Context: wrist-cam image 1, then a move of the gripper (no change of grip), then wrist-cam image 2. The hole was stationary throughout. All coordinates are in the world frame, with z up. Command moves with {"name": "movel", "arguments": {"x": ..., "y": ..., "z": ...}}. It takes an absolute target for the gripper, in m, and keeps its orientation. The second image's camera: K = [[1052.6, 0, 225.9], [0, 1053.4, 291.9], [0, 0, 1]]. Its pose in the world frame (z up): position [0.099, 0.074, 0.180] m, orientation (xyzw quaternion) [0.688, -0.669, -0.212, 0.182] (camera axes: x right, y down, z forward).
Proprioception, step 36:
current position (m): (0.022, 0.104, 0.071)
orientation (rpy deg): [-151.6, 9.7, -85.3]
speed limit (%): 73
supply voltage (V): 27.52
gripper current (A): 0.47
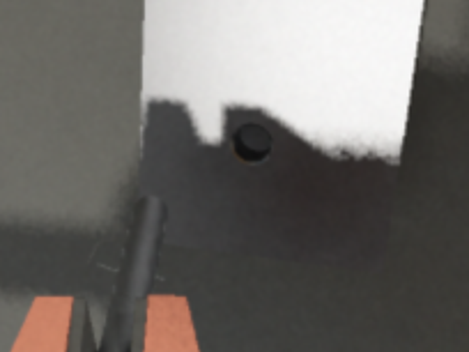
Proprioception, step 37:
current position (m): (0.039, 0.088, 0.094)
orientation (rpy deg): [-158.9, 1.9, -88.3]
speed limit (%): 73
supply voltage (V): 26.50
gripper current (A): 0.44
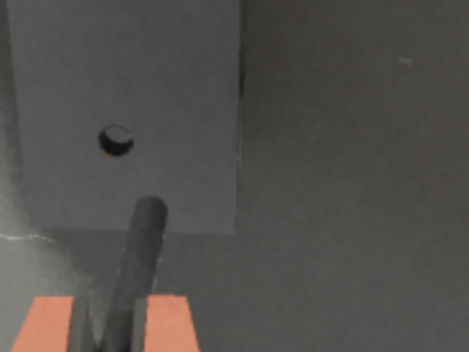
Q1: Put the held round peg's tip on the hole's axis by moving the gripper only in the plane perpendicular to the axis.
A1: {"name": "movel", "arguments": {"x": 0.031, "y": 0.098, "z": 0.094}}
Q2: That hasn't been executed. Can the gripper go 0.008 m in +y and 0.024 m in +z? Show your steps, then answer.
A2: Now at (0.039, 0.088, 0.094)
Move by (0.000, 0.008, 0.024)
x: 0.039 + 0.000 = 0.039
y: 0.088 + 0.008 = 0.096
z: 0.094 + 0.024 = 0.118
=> {"name": "movel", "arguments": {"x": 0.039, "y": 0.096, "z": 0.118}}
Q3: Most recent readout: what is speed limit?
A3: 73%
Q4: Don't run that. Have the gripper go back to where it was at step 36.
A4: {"name": "movel", "arguments": {"x": 0.022, "y": 0.104, "z": 0.071}}
